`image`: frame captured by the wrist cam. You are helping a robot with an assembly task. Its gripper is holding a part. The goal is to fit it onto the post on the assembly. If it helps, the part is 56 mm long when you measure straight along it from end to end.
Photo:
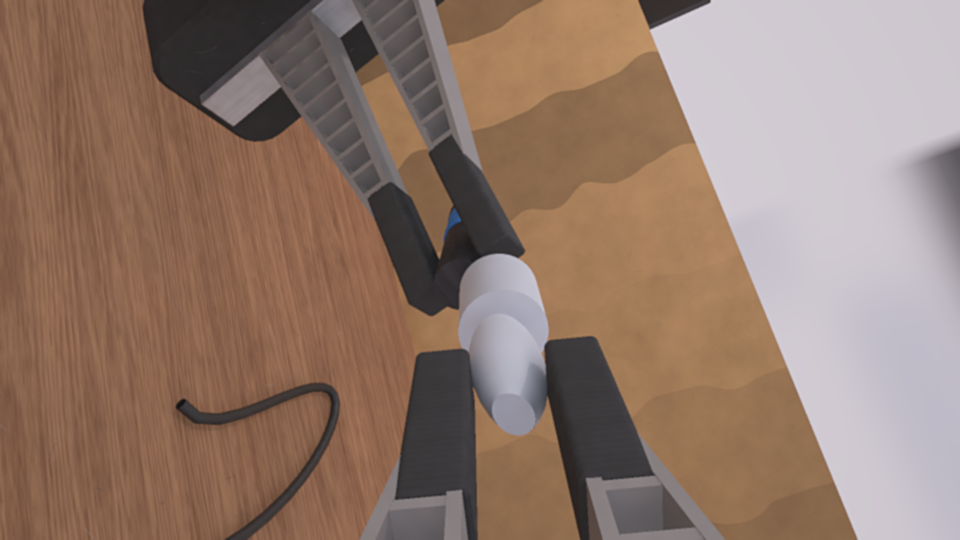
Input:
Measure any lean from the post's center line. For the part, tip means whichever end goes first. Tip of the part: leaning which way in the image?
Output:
Left
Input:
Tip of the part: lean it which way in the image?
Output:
Right
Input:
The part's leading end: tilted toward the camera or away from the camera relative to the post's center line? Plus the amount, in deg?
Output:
Away, 0.9 degrees
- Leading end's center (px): (498, 290)
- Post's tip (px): (460, 285)
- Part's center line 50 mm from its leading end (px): (511, 395)
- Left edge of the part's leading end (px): (459, 287)
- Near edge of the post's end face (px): (462, 260)
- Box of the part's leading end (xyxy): [459, 253, 536, 325]
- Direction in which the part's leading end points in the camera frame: [-0.02, -0.32, 0.95]
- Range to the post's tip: 16.3 cm
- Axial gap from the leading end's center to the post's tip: 3.1 mm
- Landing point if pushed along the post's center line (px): (498, 285)
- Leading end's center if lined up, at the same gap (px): (459, 289)
